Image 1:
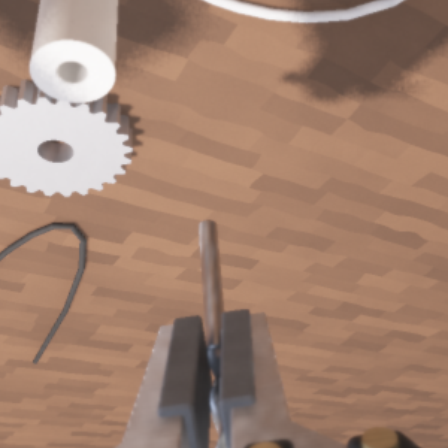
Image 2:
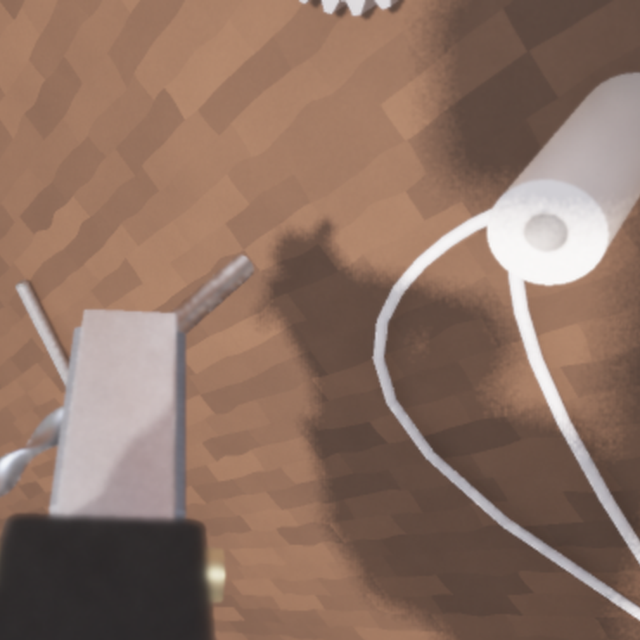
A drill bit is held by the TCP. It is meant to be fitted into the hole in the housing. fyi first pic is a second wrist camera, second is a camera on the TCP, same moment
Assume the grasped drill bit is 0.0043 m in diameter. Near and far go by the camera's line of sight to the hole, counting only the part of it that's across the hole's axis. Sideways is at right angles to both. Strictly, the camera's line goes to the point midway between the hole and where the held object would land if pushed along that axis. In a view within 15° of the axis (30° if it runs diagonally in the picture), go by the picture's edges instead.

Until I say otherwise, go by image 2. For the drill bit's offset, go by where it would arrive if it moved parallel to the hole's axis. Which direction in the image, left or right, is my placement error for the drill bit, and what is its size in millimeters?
Left, 29.8 mm
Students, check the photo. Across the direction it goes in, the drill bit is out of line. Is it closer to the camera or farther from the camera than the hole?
Farther
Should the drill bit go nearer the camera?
Yes
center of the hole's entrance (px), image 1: (72, 73)
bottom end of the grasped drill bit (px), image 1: (207, 223)
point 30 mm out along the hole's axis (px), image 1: (60, 197)
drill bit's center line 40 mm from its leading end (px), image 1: (220, 395)
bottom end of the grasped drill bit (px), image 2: (244, 265)
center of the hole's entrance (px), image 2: (544, 234)
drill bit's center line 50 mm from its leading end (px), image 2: (36, 446)
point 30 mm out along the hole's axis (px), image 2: (457, 352)
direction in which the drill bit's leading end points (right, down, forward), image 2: [0.60, -0.60, 0.53]
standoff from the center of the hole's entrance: 12.2 mm
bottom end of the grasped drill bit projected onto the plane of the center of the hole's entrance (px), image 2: (282, 232)
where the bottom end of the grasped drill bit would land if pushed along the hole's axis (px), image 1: (204, 182)
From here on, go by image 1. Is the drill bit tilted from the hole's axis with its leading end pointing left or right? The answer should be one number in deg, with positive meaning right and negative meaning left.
0.0
